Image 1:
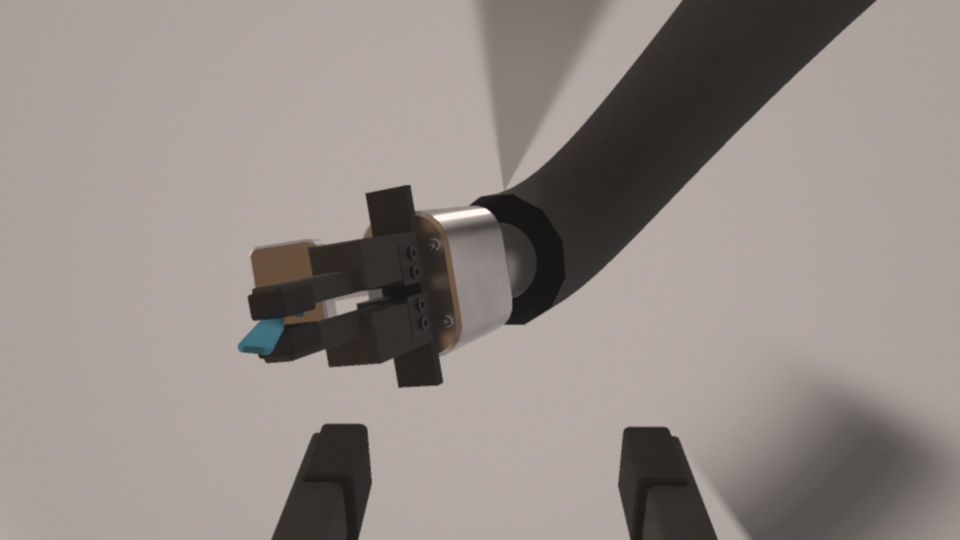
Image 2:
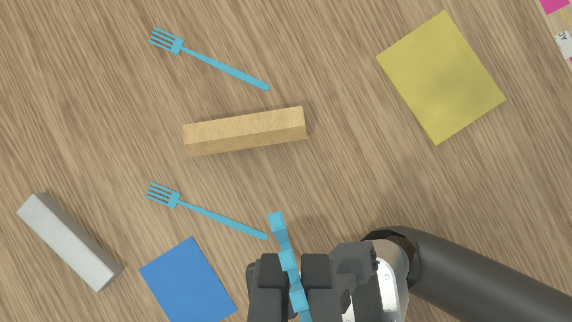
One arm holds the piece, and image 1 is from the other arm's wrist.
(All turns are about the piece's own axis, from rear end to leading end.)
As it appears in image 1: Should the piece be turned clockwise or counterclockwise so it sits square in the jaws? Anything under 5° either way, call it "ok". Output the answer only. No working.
Counterclockwise

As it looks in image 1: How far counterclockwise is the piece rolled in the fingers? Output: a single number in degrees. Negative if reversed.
-17

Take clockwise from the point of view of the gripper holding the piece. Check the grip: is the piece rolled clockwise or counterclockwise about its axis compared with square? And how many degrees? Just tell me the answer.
Counterclockwise, 17°
